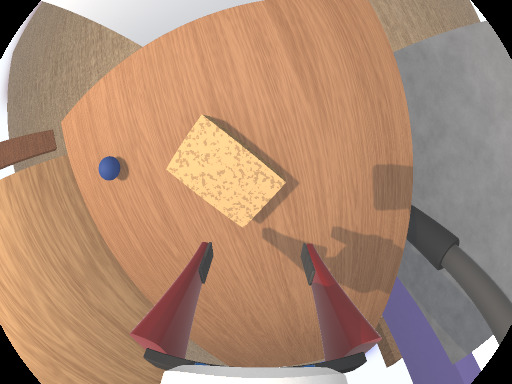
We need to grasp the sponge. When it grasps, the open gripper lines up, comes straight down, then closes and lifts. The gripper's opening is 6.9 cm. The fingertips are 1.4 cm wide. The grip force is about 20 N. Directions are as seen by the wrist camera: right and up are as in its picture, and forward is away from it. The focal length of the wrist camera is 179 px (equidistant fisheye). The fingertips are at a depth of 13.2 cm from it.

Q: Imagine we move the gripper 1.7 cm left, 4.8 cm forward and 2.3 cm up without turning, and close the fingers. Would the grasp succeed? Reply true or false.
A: false

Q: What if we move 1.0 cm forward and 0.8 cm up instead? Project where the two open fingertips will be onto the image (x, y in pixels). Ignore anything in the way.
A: (215, 236) and (299, 237)

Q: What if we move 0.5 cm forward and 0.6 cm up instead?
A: (213, 239) and (300, 240)

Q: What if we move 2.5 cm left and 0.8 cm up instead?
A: (182, 237) and (269, 241)

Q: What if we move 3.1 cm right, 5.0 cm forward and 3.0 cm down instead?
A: (253, 260) and (316, 259)

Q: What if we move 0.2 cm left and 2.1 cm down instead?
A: (211, 272) and (297, 274)

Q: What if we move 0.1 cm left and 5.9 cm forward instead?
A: (224, 232) and (287, 233)

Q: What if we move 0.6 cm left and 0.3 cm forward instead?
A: (207, 247) and (293, 249)
